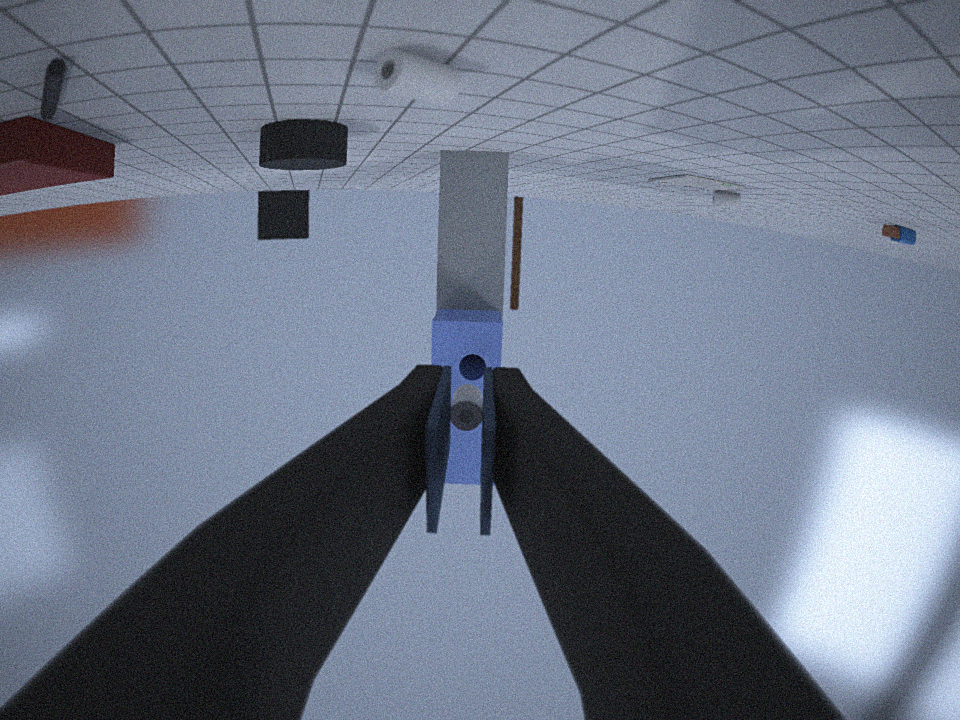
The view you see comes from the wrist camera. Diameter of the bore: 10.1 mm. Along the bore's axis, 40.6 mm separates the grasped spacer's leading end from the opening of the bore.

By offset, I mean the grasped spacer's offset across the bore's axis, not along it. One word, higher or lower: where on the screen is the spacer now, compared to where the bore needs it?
higher

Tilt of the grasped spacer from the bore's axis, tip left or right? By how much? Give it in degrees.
0.0°
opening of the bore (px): (472, 367)
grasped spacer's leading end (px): (467, 398)
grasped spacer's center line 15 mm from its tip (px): (466, 416)
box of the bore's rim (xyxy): [458, 354, 486, 380]
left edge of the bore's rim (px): (458, 367)
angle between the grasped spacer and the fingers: 0.0°
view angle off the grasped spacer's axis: 18.4°
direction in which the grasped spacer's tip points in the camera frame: [0.01, -0.24, 0.97]
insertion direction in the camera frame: [0.01, -0.24, 0.97]
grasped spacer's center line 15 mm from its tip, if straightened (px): (466, 416)
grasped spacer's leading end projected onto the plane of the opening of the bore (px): (471, 363)
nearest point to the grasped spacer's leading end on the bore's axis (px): (469, 403)
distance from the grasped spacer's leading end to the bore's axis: 1.6 mm
